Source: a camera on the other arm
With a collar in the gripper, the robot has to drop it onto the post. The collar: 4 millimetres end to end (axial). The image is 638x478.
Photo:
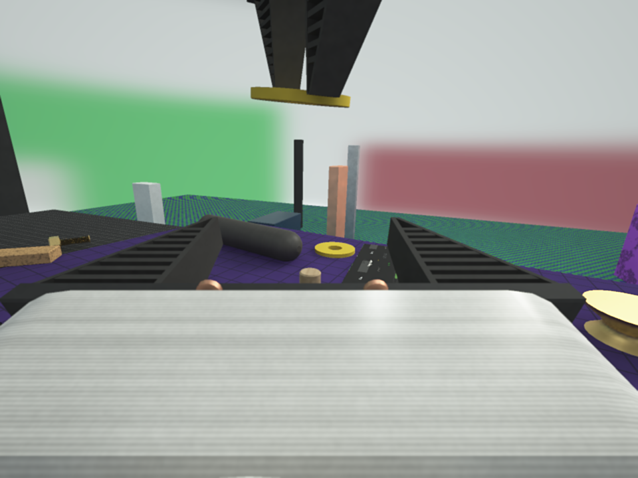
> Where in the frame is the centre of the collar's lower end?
x=300, y=103
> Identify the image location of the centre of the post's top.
x=310, y=271
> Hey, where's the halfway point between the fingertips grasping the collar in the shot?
x=302, y=96
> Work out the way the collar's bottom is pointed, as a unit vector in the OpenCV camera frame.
[-0.08, 0.91, 0.40]
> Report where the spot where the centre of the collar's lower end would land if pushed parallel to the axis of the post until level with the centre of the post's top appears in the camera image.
x=299, y=269
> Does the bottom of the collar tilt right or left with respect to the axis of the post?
left
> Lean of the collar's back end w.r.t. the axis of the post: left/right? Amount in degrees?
right, 3 degrees
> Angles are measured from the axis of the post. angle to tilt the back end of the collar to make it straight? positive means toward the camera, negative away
-8°
